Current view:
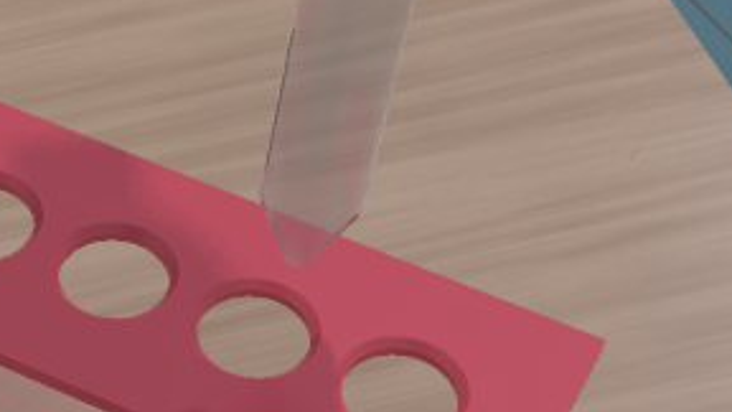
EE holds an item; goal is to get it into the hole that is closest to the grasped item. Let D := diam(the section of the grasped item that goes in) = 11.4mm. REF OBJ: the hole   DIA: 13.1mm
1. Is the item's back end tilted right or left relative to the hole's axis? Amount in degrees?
Right, 1°
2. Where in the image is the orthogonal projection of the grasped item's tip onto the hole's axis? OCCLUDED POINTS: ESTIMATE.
(266, 260)
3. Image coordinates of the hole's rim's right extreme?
(311, 336)
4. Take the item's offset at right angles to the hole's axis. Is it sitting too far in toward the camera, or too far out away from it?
Too far out away from it
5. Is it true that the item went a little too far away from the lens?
Yes
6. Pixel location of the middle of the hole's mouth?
(255, 327)
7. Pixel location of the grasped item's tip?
(297, 258)
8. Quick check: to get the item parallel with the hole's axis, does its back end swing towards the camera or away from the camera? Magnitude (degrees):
Towards, 1°
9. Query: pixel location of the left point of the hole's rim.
(198, 318)
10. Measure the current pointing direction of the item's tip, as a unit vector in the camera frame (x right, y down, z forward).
[0.02, 0.60, 0.80]
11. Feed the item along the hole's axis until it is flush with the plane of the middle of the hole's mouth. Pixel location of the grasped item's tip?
(285, 325)
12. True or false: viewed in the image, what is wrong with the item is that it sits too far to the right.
True
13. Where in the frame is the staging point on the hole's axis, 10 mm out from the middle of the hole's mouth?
(264, 270)
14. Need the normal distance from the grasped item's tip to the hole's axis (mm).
3 mm
